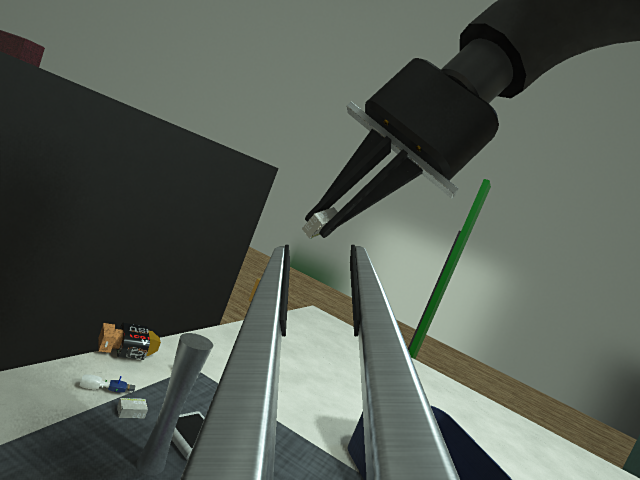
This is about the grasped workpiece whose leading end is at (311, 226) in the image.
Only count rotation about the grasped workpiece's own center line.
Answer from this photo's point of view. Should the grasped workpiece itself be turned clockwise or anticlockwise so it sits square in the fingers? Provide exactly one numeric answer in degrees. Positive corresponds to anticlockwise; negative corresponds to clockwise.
9
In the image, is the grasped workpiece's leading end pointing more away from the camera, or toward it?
toward
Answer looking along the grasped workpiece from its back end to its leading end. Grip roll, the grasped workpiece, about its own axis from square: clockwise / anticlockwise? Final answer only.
anticlockwise
